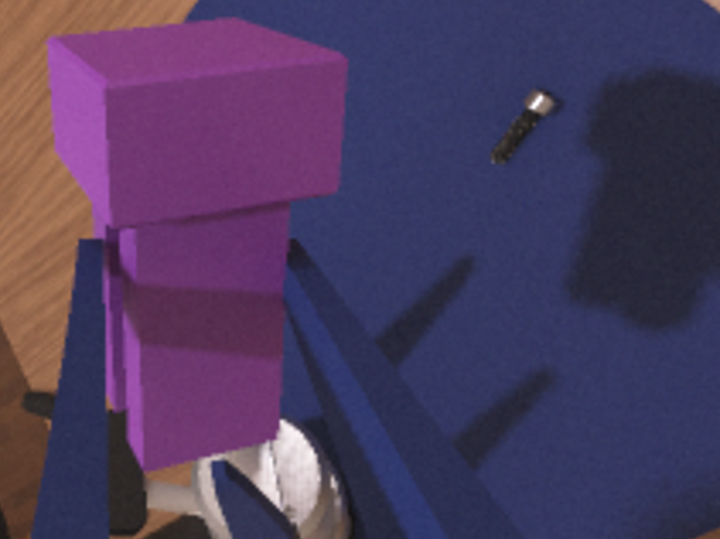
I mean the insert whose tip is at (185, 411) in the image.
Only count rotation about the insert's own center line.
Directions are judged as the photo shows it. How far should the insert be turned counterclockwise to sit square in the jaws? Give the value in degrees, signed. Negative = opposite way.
-15.7
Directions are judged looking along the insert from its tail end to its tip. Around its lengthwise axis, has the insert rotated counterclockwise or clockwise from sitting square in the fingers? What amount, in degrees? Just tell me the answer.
15.7° counterclockwise
